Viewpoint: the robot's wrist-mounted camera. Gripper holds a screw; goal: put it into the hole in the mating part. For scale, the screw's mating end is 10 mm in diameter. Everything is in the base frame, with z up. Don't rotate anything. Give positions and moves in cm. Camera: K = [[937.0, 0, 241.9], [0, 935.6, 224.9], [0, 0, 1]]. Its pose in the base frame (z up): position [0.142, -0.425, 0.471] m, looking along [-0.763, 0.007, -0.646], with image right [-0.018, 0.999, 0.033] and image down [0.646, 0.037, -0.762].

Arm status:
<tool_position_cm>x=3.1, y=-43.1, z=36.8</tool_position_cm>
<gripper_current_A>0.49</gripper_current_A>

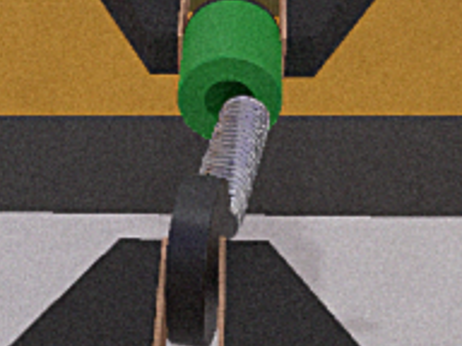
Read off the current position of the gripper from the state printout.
x=3.1, y=-43.1, z=36.8
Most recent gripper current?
0.49 A
